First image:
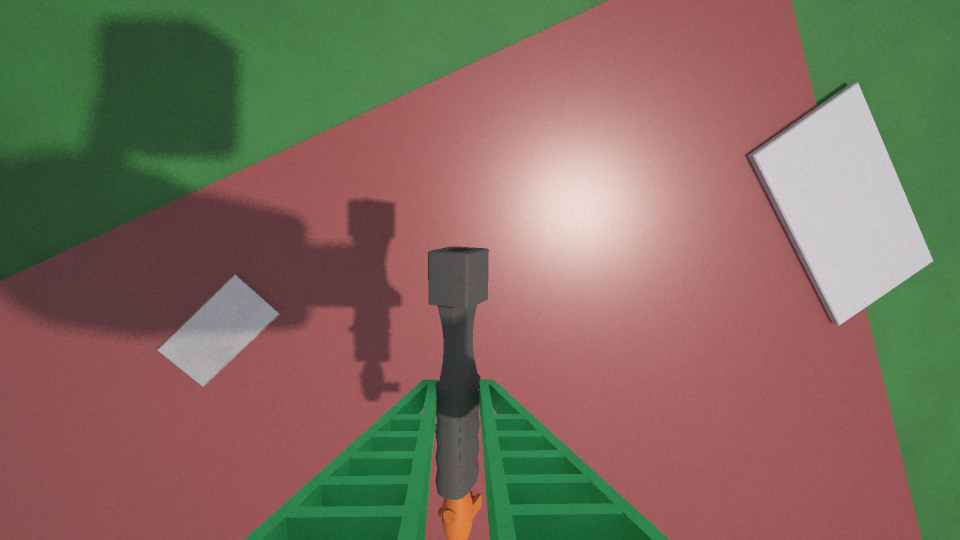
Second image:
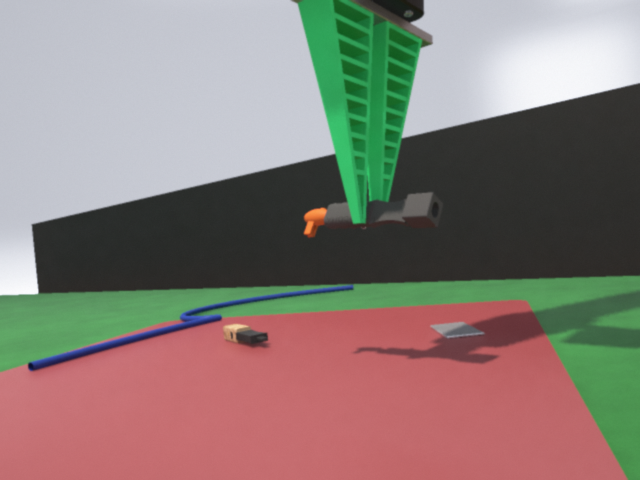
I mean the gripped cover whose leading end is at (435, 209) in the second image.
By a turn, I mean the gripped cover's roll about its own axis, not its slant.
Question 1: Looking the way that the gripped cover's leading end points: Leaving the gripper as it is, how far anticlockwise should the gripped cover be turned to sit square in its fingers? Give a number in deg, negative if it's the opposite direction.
-26.9

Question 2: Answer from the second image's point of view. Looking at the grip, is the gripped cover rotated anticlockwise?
No

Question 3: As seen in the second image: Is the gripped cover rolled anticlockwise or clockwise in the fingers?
Clockwise

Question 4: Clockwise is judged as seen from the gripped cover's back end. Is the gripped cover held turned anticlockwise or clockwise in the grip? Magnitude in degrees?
26.9° anticlockwise
